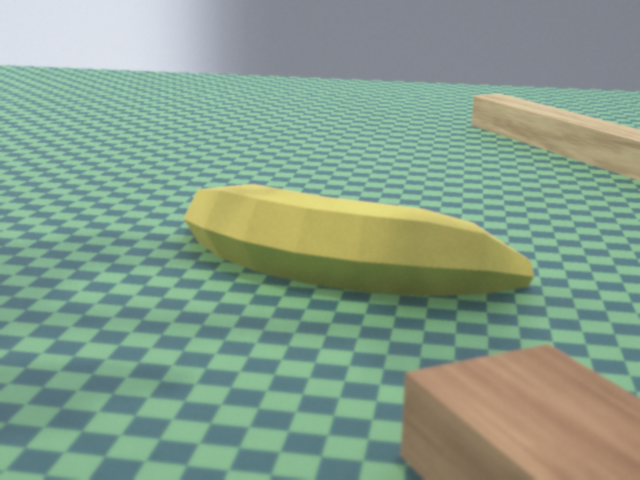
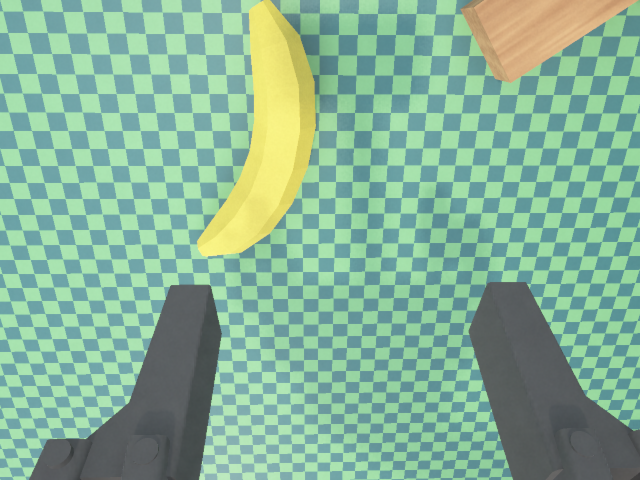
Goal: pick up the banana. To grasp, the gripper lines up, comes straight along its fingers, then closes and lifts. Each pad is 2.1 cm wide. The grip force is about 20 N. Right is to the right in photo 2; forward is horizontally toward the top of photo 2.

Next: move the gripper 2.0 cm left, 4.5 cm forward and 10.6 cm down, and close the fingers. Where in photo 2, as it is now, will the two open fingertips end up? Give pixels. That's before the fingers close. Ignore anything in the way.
[203, 83] and [362, 84]

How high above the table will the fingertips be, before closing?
1.0 cm

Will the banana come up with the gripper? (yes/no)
yes

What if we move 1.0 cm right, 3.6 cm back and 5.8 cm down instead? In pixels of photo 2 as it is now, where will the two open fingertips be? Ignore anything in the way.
[275, 308] and [442, 306]

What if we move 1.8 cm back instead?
[222, 368] and [468, 365]

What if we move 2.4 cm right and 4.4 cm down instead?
[309, 239] and [504, 238]

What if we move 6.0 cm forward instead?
[190, 59] and [516, 60]

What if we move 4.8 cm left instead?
[27, 313] and [292, 311]

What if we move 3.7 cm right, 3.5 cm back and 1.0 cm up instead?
[358, 438] and [604, 434]

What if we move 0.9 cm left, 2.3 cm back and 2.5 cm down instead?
[208, 329] and [415, 327]
